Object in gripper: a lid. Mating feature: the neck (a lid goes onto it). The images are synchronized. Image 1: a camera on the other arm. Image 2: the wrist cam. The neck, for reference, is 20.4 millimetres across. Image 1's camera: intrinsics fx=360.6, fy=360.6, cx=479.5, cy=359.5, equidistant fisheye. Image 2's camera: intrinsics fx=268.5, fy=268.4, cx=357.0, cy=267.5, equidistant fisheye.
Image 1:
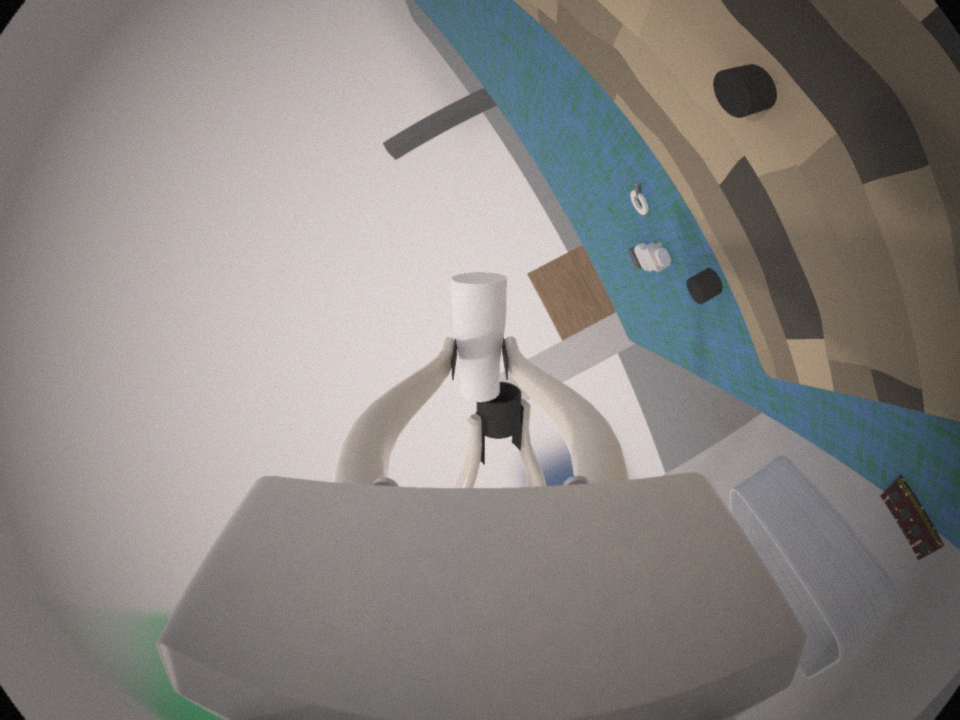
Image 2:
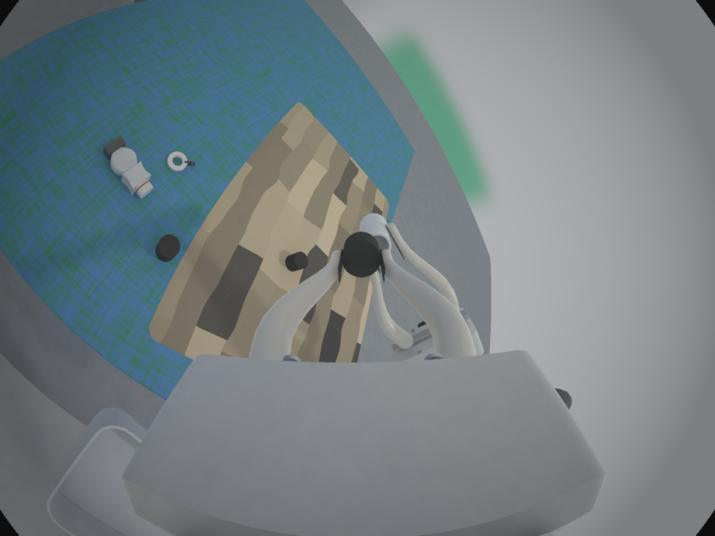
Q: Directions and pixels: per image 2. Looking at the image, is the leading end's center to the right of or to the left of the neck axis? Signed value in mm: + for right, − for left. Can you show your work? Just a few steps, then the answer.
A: Leading end at (361, 248), neck at (377, 246)
Gap along the axis ≈ 3.7 mm
Pushed straight on, it lands at (361, 246)
Its miss has a component of 16.3 px left
Scale that way ≈ 1.38 px/mm
Offset = 16.3 / 1.38 = 11.8 mm
So: -11.8
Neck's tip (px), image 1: (480, 391)
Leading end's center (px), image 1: (498, 392)
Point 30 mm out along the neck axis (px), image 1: (480, 436)
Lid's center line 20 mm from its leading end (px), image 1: (498, 422)
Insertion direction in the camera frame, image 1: [-0.01, -0.90, -0.43]
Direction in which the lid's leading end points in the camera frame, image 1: [-0.01, -0.90, -0.43]
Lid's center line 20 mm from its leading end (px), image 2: (361, 258)
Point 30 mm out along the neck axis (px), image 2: (380, 261)
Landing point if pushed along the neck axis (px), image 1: (499, 386)
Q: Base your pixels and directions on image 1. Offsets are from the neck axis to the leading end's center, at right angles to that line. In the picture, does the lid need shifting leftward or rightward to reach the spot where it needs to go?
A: It needs shifting leftward.
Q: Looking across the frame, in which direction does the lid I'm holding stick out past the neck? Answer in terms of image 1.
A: To the right.
